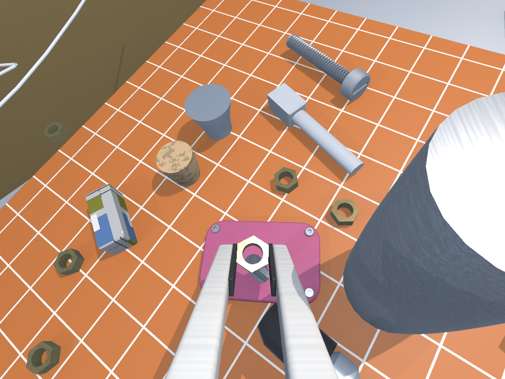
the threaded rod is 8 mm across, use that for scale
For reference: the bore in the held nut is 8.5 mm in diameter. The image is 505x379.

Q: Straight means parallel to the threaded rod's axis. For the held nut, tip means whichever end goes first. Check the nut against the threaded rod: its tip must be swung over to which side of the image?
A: Right
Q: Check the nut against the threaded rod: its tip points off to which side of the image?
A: Left
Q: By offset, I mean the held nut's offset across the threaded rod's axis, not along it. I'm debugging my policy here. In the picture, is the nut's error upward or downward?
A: Upward
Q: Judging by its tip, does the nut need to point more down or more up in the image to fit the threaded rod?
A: down
